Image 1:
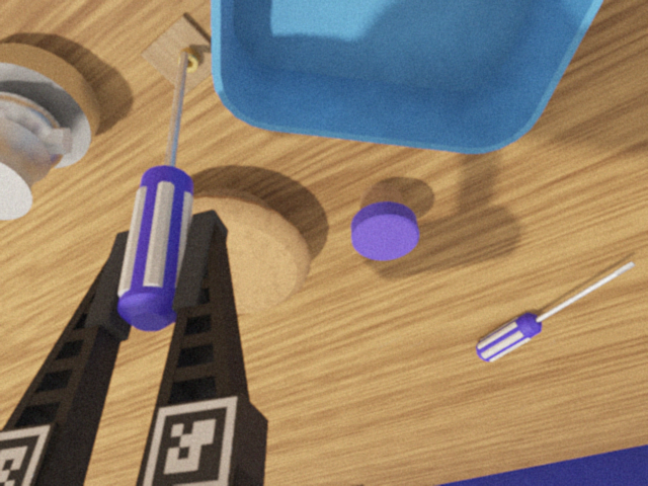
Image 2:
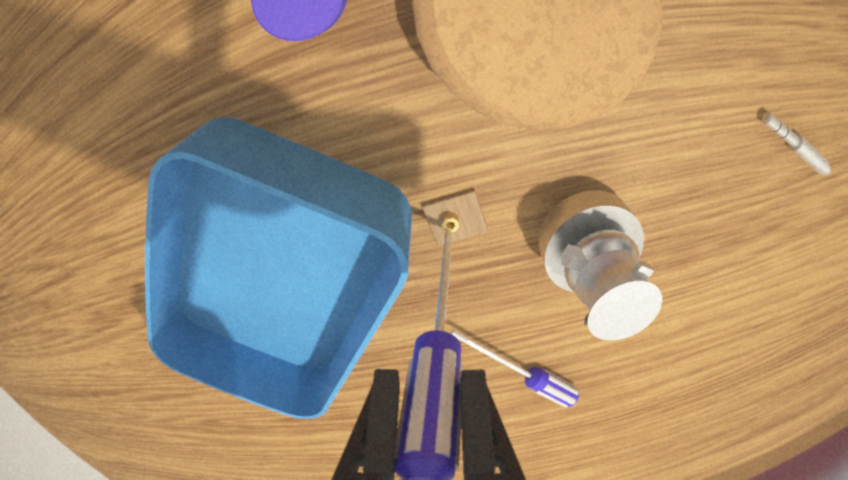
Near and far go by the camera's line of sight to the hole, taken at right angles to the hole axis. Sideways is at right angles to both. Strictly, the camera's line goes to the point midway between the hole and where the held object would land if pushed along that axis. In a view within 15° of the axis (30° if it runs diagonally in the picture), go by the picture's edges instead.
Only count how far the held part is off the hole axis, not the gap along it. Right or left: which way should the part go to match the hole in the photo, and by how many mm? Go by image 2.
Right, 1.0 mm
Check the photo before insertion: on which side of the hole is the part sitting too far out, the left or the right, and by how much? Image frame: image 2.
The left, 1.0 mm
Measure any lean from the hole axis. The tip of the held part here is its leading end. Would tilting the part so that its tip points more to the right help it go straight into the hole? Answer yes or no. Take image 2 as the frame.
no
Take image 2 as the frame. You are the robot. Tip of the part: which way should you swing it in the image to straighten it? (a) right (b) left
b
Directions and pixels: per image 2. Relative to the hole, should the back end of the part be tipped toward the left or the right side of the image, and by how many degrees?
Toward the right side, 4 degrees
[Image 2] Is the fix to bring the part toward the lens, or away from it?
Toward the lens, 3.4 mm.
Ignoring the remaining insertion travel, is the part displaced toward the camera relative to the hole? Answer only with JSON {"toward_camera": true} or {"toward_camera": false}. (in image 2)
{"toward_camera": false}
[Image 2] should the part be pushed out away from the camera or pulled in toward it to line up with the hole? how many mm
pulled in toward the camera, 3.4 mm
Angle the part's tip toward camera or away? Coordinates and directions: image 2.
toward
